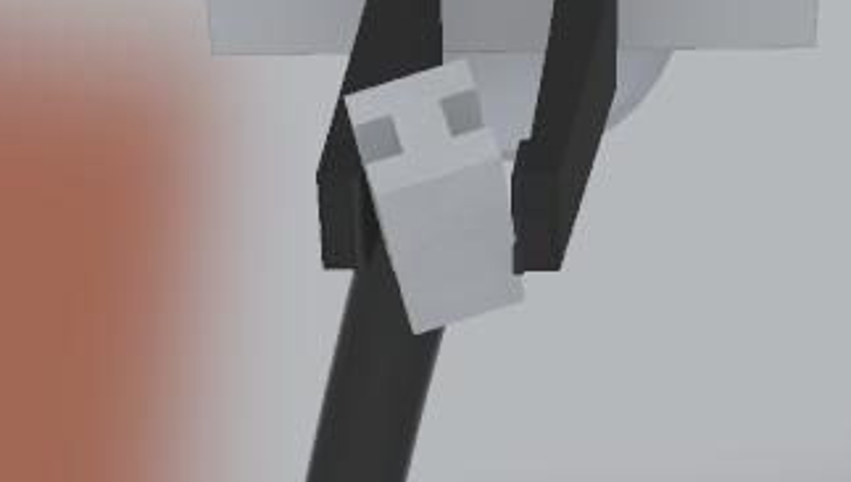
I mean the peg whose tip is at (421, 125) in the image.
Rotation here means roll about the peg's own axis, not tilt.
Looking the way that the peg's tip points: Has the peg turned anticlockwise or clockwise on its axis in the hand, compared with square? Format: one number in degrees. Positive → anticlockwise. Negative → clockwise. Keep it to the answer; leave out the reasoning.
-20
